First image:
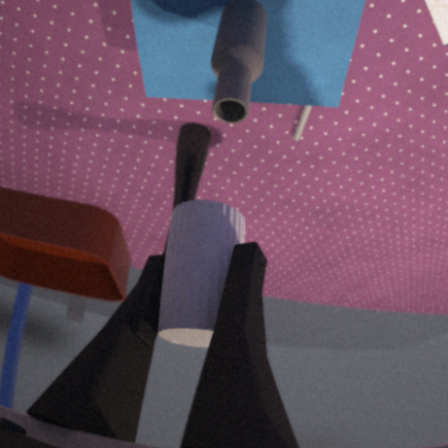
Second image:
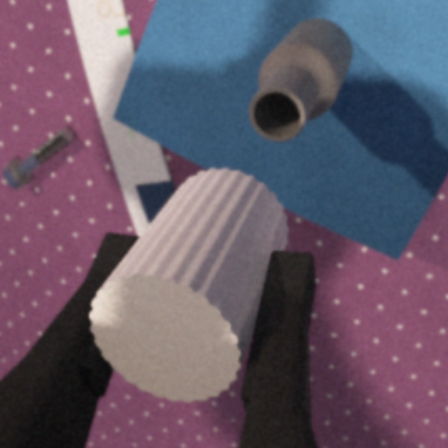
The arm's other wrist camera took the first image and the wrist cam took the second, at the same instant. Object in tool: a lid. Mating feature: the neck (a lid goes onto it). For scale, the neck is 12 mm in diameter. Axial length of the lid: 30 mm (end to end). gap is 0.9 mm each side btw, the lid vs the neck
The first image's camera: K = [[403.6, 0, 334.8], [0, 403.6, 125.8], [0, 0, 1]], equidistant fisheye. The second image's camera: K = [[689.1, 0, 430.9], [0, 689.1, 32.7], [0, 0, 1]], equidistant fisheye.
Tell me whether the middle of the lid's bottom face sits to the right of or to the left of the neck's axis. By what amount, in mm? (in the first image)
2.9 mm left

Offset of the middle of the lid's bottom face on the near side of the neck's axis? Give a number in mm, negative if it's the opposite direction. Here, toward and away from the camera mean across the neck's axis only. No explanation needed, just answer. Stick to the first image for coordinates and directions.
+2.7

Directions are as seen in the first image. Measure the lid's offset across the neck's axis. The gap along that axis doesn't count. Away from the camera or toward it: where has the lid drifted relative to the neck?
Toward it

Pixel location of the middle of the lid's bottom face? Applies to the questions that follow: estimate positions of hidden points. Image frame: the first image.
(208, 219)

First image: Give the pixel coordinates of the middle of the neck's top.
(230, 111)

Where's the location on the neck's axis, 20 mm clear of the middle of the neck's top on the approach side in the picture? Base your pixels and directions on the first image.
(224, 160)

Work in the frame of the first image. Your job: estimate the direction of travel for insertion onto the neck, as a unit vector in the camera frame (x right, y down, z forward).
[-0.09, -0.73, 0.67]

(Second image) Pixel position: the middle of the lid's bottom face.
(229, 224)

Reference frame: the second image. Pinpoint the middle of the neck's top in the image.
(276, 115)

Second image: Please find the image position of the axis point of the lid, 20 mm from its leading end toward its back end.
(189, 294)

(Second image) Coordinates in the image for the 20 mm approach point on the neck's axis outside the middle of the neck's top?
(253, 150)

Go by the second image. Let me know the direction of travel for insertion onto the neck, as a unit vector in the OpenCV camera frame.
[0.00, -0.20, 0.98]

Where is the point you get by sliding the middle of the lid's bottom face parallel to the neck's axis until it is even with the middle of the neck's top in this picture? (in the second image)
(282, 132)

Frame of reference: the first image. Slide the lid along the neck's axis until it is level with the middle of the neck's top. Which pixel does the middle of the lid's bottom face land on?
(222, 104)
